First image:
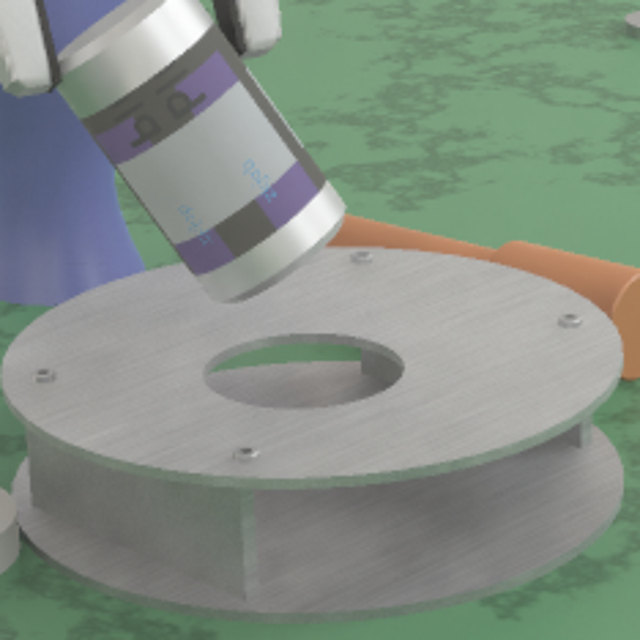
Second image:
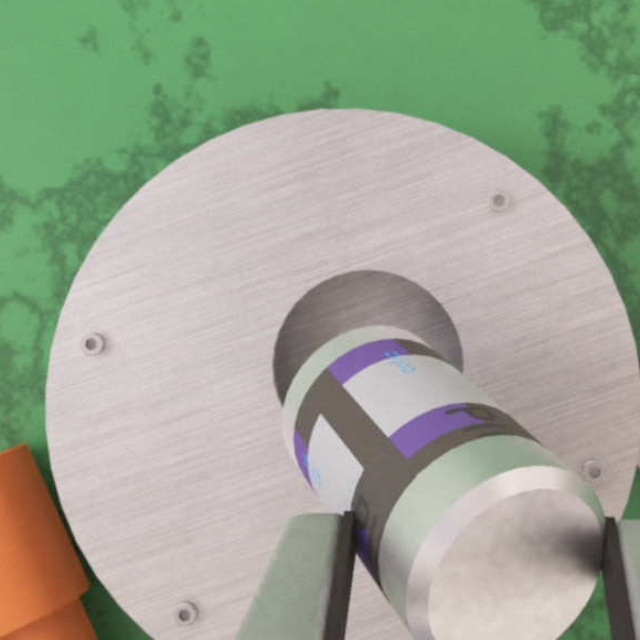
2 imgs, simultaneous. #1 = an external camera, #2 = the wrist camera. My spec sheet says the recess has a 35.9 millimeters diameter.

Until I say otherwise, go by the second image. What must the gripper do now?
Swing the held can's rear end 27.2° to the left and 17.3° toward the top of the picture, pivoting on its leading end. Shift the held can 4.1 mm toward the top of the picture. Then guide it straight in.
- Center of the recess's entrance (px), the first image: x=303, y=369
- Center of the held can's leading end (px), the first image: x=284, y=261
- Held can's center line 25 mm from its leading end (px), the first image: x=202, y=147
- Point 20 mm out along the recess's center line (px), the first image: x=298, y=264
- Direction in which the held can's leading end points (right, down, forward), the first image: [0.59, 0.79, 0.16]
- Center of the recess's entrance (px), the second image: x=367, y=365
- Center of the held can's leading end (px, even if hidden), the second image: x=361, y=402
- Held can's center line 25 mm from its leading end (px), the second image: x=424, y=473
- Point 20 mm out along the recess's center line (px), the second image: x=356, y=378
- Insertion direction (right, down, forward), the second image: [0.01, 0.01, 1.00]
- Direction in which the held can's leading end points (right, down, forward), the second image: [-0.45, -0.29, 0.85]
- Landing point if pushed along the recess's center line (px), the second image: x=372, y=387
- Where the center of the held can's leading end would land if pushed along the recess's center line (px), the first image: x=289, y=363

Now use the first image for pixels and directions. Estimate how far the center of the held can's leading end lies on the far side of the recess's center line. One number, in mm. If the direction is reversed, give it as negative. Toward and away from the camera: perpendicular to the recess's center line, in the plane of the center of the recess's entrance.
3.4

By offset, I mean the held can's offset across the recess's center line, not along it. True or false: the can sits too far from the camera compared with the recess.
True
